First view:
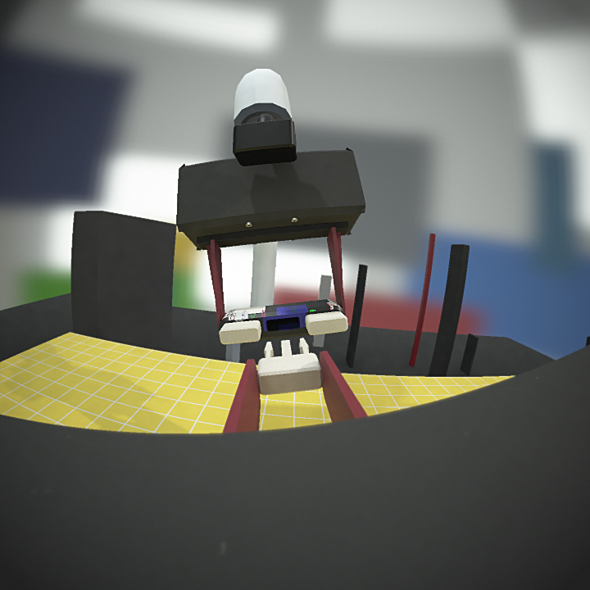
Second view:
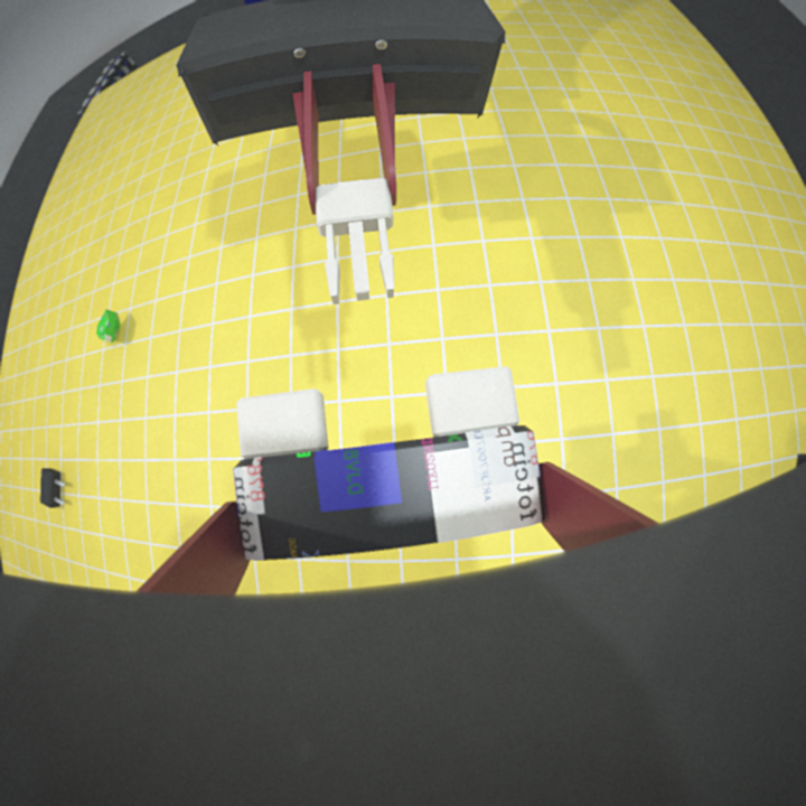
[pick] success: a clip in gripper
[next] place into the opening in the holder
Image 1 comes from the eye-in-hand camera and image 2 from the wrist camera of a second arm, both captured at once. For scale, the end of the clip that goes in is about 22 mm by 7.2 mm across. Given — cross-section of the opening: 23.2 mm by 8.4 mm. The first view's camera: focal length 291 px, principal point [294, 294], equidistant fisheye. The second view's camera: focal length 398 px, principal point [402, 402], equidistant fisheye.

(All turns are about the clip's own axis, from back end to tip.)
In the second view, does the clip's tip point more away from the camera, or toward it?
toward
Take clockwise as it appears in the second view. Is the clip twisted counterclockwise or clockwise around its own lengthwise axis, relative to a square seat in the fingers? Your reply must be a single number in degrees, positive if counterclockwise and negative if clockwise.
0
